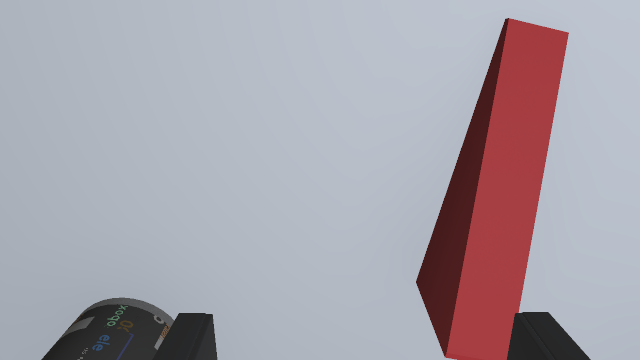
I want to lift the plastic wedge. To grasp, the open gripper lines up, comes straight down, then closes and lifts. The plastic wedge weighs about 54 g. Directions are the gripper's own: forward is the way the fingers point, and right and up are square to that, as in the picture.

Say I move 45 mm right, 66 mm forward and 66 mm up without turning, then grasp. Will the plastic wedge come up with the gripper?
Yes.

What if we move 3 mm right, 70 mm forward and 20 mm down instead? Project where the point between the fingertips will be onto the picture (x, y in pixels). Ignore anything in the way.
(352, 268)
